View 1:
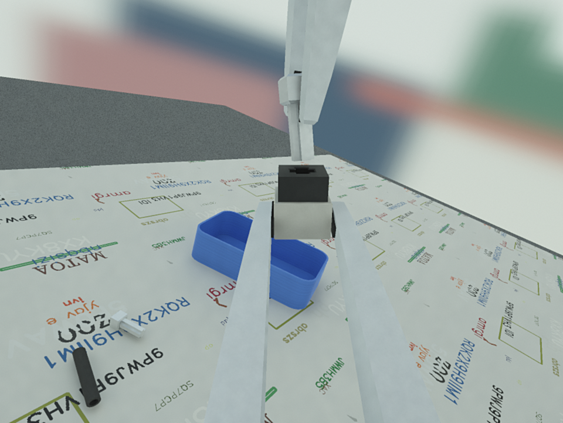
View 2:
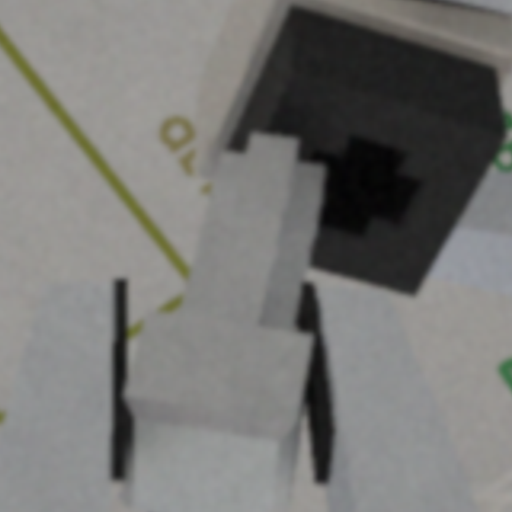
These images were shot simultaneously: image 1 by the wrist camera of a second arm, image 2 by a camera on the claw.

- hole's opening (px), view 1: (302, 170)
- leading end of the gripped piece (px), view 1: (303, 159)
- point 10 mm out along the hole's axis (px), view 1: (302, 143)
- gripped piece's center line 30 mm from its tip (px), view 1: (296, 79)
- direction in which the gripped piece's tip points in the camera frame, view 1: [0.09, 0.97, 0.25]
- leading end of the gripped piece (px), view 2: (271, 176)
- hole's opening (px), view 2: (357, 190)
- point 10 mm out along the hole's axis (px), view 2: (362, 271)
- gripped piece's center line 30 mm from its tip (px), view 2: (207, 459)
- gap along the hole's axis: 2.3 mm
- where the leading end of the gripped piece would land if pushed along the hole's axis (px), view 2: (271, 158)
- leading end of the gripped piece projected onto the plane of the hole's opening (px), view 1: (302, 165)

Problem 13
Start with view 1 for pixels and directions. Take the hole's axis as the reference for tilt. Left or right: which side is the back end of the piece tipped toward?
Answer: Left

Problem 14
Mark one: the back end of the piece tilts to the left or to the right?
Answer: left

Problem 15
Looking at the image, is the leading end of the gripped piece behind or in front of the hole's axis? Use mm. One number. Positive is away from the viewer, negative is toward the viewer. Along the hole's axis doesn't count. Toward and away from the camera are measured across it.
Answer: 7.8

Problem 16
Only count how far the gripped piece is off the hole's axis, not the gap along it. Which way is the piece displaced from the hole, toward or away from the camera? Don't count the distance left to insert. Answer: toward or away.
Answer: away

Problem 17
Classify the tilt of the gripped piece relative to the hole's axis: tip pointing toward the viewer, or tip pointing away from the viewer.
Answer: toward

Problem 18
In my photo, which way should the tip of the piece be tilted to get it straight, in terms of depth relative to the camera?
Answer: Away from the camera

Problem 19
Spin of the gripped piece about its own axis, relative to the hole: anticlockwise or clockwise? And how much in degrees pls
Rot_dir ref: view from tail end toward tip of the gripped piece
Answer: anticlockwise, 16.6°

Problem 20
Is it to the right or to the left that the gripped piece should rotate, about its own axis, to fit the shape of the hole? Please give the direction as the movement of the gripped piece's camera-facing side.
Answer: left

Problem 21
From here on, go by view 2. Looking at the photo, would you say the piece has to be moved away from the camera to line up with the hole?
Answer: Yes

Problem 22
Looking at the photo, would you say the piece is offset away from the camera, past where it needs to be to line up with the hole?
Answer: No
